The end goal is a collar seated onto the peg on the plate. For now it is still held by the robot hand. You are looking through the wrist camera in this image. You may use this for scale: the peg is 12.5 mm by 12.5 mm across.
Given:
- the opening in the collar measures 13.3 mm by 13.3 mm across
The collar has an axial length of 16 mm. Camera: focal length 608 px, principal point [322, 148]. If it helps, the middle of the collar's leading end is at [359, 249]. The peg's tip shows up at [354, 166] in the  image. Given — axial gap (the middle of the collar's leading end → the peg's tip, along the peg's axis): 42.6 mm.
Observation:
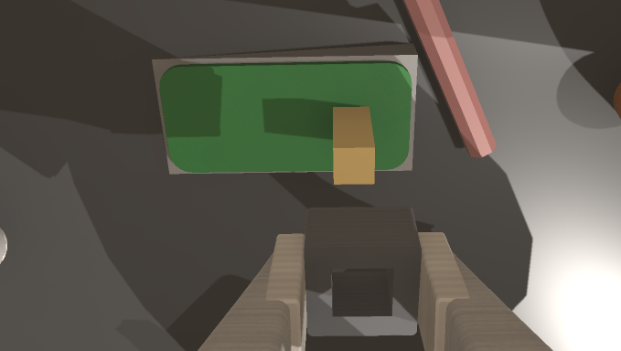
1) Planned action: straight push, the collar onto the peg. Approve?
Yes. It's lined up and straight, so guide it straight on.
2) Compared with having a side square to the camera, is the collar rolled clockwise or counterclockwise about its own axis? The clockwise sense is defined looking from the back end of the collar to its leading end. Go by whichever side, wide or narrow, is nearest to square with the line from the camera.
Clockwise
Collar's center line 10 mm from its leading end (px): [361, 276]
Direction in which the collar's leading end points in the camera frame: [0.01, -0.45, 0.89]
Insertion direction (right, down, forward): [0.01, -0.45, 0.89]
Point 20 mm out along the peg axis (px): [356, 201]
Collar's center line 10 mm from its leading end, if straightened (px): [361, 276]
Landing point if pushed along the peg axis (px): [353, 165]
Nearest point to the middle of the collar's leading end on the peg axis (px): [360, 250]
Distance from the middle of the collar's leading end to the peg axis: 0.3 mm
